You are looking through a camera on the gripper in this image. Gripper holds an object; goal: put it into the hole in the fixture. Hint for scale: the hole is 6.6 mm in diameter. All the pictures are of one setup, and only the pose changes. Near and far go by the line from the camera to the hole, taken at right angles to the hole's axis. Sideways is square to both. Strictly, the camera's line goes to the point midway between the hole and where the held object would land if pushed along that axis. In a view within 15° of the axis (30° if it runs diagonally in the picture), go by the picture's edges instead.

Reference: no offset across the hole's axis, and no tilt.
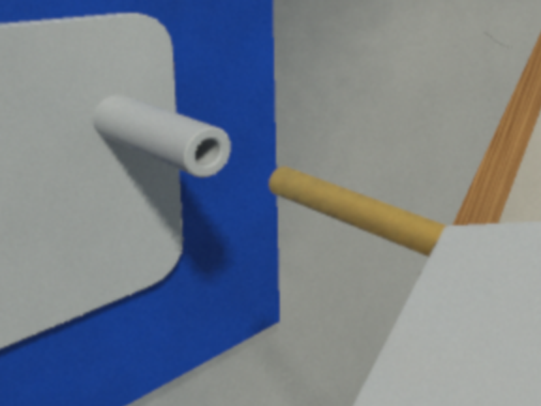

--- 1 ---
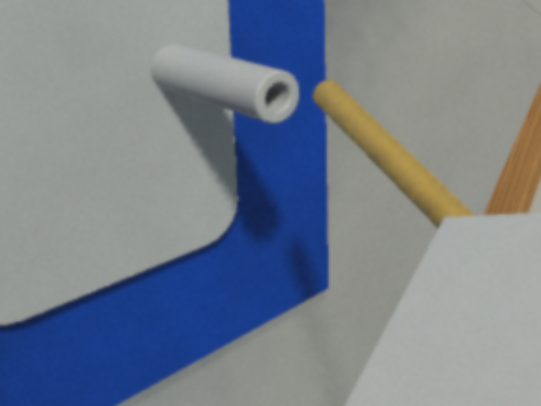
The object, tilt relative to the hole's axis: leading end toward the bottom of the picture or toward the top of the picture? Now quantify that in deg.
up, 21 degrees
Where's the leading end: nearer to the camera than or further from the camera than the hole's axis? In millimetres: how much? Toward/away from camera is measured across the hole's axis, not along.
further, 1.7 mm
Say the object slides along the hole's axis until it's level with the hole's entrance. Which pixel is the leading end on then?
[289, 82]
